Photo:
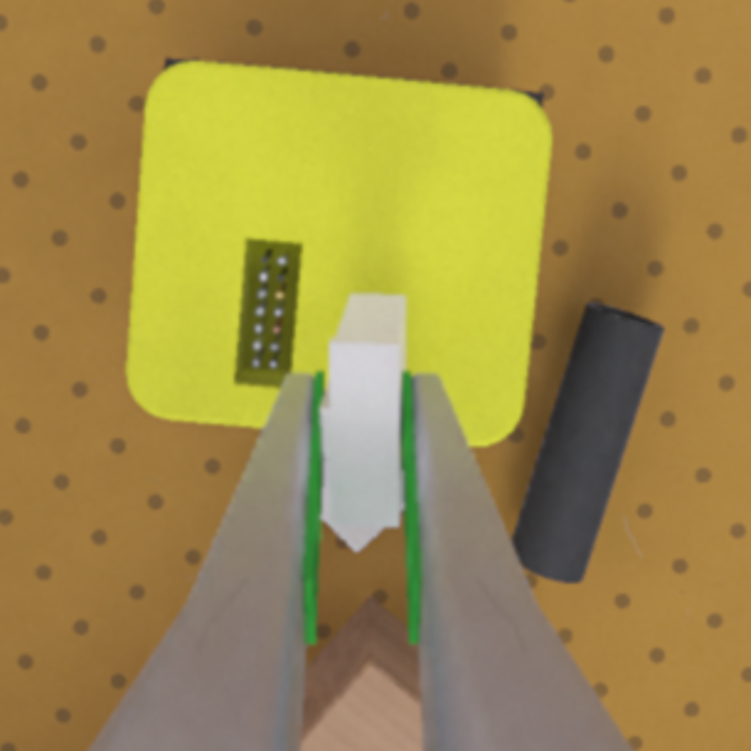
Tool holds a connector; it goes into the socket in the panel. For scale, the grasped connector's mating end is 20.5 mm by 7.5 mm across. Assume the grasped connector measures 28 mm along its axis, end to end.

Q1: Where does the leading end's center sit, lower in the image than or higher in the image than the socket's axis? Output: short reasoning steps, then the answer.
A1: Leading end at (378, 366), socket at (268, 314)
Gap along the axis ≈ 3.2 mm
Pushed straight in, it lands at (377, 361)
Its miss has a component of 47.1 px toward the bottom of the picture
Scale that way ≈ 6.96 px/mm
Offset = 47.1 / 6.96 = 6.8 mm
=> lower

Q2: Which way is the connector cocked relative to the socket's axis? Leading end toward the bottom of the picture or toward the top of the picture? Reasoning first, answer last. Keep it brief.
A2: Leading end at (378, 366)
20 mm back along its center line: (369, 412)
If it were straight, that would be at (379, 401)
The difference has a component of 10.7 px toward the bottom of the picture
At about 8.0 px/mm, that's 10.7 / 8.0 = 1.3 mm
Its rear end leans asin(1.3 / 20) = 4° that way, so its leading end points toward the top of the picture
=> up

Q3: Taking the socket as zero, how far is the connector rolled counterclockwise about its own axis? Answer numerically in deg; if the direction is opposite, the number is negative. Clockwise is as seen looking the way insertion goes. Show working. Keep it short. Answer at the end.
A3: Across its leading end, its midline runs from (351, 365) to (404, 366)
Matched to the socket, that would run from (351, 363) to (404, 368)
So it's rolled about 5° counterclockwise
=> 5
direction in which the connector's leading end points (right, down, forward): [0.06, -0.17, 0.98]
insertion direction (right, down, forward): [0.00, -0.10, 1.00]
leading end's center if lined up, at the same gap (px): (266, 318)
